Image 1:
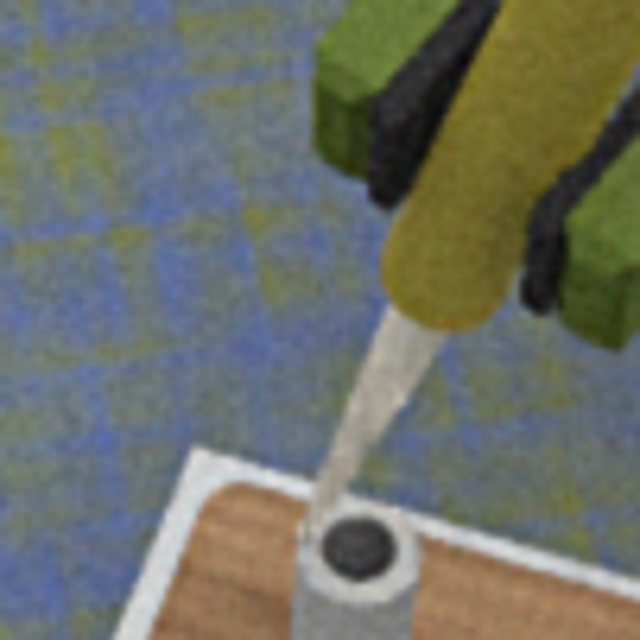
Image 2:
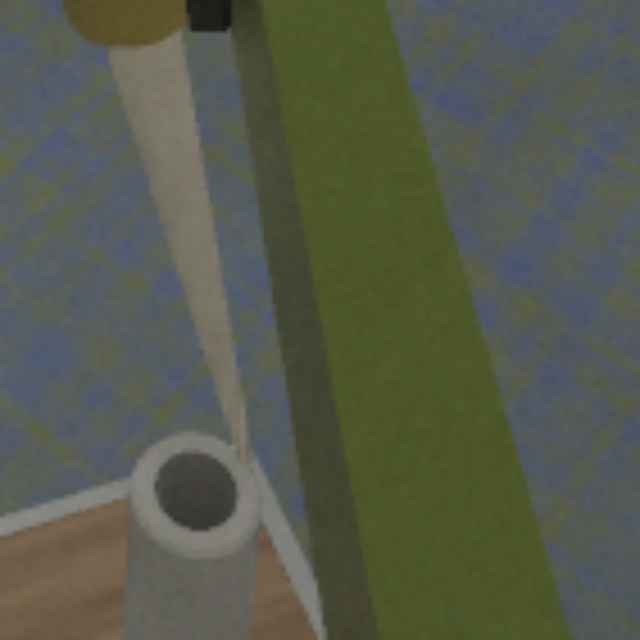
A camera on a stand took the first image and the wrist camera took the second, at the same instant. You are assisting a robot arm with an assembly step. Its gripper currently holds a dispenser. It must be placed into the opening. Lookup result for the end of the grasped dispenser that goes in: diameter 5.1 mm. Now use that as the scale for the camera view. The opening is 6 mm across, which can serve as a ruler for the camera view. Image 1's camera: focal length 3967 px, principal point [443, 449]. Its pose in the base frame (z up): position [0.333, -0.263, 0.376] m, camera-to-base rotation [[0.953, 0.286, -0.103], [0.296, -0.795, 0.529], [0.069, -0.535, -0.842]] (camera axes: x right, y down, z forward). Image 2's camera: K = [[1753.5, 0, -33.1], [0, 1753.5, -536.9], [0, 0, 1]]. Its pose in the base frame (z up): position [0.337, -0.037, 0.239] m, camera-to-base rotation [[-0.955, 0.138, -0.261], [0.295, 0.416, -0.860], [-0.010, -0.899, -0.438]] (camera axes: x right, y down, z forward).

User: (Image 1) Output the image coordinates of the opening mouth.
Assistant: [359, 548]
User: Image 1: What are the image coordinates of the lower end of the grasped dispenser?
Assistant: [301, 540]
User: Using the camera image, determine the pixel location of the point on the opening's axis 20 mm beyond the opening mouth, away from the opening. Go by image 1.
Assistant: [373, 406]
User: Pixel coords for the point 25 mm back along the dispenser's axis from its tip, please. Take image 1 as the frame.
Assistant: [374, 402]
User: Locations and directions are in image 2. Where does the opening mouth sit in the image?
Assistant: [196, 490]
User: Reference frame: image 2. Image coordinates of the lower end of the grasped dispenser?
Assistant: [245, 458]
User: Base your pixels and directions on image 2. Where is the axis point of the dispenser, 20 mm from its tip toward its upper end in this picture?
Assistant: [200, 273]
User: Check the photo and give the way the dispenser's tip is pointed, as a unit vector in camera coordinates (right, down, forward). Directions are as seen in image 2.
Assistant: [0.22, 0.88, 0.42]
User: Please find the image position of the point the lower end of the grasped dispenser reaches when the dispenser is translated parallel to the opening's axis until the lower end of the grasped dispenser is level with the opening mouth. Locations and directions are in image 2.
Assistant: [245, 461]
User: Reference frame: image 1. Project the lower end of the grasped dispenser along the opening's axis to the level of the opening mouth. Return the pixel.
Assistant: [301, 542]
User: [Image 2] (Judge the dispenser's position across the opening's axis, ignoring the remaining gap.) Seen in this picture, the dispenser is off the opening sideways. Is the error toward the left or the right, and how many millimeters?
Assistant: Toward the right, 3.3 mm
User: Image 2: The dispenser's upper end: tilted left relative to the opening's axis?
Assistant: Yes
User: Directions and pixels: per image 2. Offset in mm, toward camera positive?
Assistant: -2.9 mm
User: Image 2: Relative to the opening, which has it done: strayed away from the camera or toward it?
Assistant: away
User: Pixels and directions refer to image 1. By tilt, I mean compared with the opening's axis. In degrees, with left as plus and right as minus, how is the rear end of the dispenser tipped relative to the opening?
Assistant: -10.3°
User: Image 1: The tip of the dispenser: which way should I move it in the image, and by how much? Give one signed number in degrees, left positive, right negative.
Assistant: -10.3°
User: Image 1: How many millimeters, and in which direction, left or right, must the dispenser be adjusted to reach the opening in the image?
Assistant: 4.5 mm, right
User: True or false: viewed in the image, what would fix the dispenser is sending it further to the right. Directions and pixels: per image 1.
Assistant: True
